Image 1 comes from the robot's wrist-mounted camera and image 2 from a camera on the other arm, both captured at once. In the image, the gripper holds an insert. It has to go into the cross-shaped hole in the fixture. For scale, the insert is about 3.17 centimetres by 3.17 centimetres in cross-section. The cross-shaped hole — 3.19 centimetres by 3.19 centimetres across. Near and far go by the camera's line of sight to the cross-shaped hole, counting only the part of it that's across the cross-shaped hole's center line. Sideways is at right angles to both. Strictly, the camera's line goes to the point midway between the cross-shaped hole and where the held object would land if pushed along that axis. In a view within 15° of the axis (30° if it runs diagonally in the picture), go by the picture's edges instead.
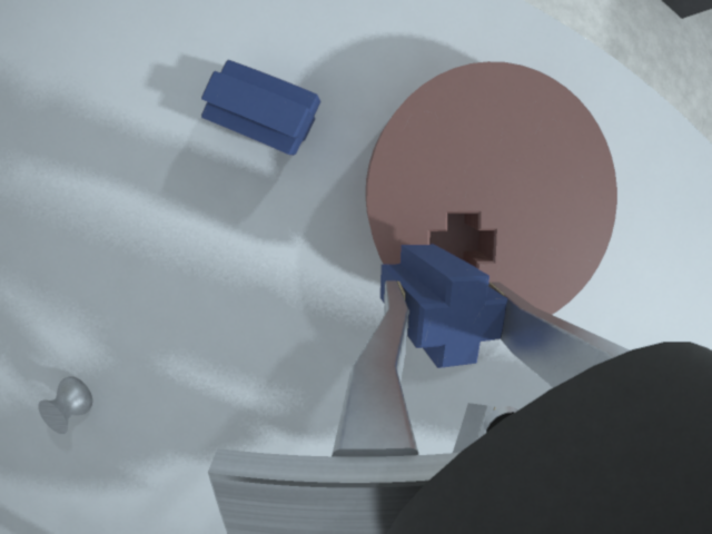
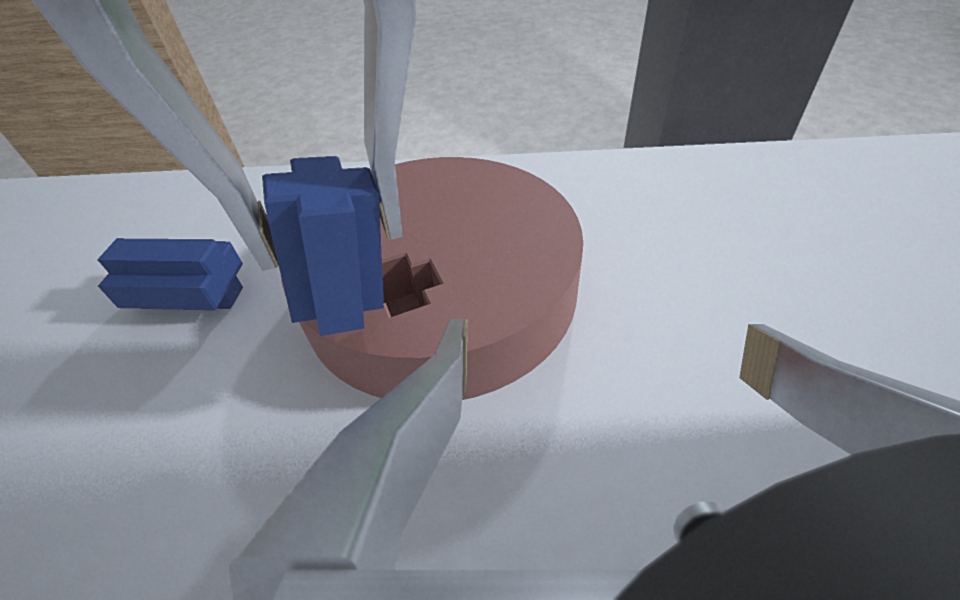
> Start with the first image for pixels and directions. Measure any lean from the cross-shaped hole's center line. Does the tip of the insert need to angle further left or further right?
Further right
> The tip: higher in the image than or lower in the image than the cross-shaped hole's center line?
lower
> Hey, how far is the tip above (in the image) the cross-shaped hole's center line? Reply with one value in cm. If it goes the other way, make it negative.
-1.2
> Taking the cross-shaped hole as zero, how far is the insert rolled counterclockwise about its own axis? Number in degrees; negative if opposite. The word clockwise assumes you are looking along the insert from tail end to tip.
-3
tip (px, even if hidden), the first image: (414, 279)
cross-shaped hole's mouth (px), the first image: (463, 247)
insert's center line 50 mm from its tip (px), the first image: (464, 323)
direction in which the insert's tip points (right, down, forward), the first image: [-0.18, -0.26, 0.95]
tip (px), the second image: (336, 303)
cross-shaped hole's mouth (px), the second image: (398, 283)
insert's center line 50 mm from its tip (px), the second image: (320, 183)
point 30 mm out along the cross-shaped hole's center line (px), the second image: (382, 225)
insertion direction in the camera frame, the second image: [0.05, 0.67, 0.74]
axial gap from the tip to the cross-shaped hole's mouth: 1.1 cm
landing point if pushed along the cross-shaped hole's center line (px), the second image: (344, 322)
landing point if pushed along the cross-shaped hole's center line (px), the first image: (411, 272)
